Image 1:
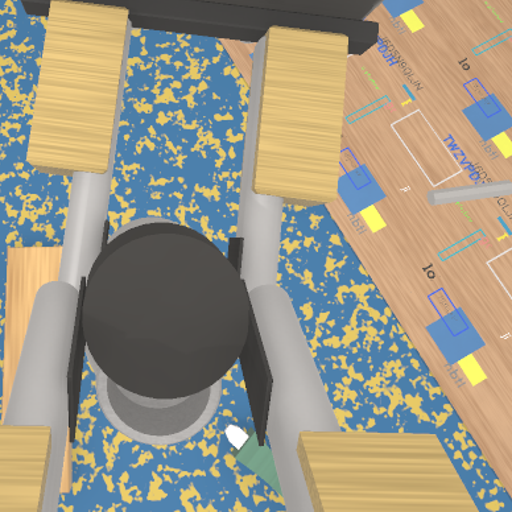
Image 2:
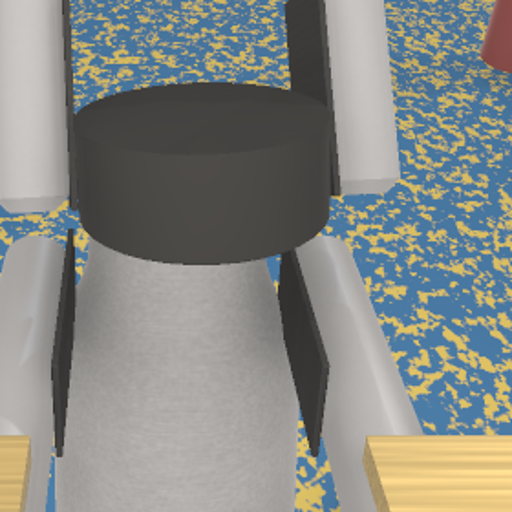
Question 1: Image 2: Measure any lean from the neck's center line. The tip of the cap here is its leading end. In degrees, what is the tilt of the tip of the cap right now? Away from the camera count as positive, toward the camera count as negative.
+2.6°
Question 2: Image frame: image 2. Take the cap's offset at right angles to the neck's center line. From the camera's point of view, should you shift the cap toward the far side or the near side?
The far side
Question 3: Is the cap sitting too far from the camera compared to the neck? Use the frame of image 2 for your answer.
No
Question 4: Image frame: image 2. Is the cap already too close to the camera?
Yes
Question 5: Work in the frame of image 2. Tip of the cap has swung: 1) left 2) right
2
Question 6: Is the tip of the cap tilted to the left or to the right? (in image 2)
The tip is tilted to the right.
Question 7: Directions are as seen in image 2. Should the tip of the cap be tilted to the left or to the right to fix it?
The tip should be tilted to the left.
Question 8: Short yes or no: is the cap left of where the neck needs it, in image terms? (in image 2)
No
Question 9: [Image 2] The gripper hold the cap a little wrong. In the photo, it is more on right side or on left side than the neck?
Right side
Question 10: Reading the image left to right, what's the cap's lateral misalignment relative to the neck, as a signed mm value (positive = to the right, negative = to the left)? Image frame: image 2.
+3.7 mm
